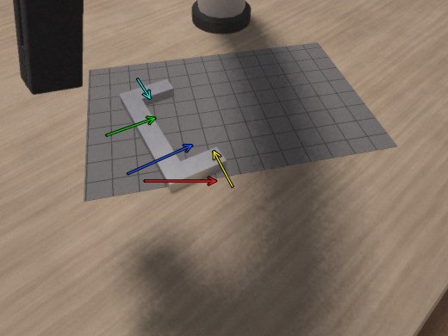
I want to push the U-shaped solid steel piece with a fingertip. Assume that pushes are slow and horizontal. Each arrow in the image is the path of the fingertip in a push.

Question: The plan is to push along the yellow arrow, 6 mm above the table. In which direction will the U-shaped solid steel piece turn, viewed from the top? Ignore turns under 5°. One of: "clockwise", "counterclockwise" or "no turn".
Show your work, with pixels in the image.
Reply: The push goes from [232, 186] to [213, 151].
In the image, it goes mostly up.
The center of mass is at [160, 131].
The push's line passes right of the center of mass.
Pushing up, right of the center of mass, turns it counterclockwise.
Answer: counterclockwise
